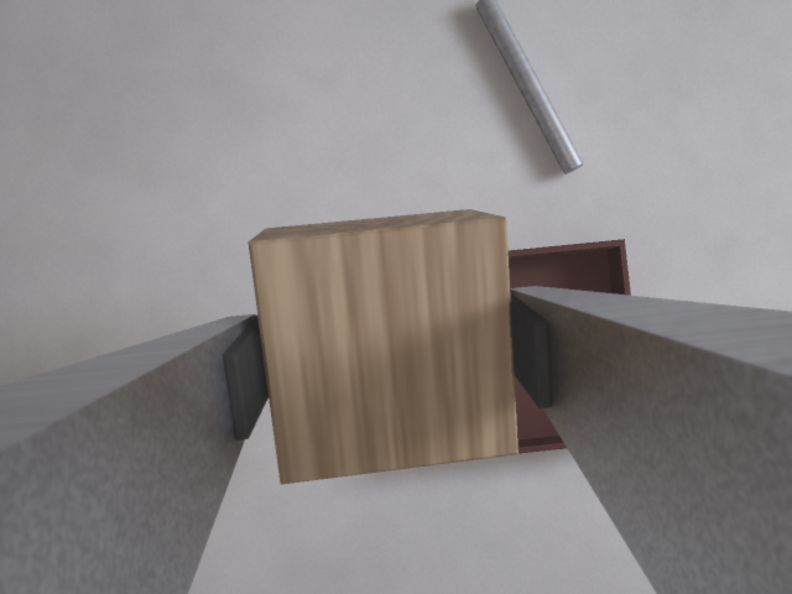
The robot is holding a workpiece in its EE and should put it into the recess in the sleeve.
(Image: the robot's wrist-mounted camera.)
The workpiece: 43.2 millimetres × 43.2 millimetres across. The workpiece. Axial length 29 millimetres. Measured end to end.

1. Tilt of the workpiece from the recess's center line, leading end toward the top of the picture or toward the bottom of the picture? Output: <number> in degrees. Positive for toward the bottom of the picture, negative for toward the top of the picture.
-13

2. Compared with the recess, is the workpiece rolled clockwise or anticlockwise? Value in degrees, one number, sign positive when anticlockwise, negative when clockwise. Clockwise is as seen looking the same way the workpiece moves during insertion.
0

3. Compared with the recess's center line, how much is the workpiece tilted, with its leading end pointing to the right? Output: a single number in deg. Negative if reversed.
-5

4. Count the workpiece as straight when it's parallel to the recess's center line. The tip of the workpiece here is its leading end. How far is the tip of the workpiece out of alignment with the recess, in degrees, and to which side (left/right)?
5 degrees, left

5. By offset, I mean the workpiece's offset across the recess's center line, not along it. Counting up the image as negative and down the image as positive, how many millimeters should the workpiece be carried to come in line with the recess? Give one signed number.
+8.3 mm

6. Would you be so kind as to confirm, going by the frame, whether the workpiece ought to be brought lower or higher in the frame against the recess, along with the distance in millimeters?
Lower, 8.3 mm

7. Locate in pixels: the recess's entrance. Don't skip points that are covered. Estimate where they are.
x=536, y=349

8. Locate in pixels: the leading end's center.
x=378, y=317

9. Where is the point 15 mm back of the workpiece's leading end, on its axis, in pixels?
x=384, y=334

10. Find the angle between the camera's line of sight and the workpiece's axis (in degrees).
13

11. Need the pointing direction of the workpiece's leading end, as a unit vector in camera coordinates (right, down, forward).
[-0.10, -0.19, 0.98]

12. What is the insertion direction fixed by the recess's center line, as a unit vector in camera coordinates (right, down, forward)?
[-0.02, 0.04, 1.00]

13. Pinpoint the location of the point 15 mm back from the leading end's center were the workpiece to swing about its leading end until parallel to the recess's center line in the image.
x=377, y=317

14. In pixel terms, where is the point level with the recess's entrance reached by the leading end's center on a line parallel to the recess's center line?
x=379, y=318
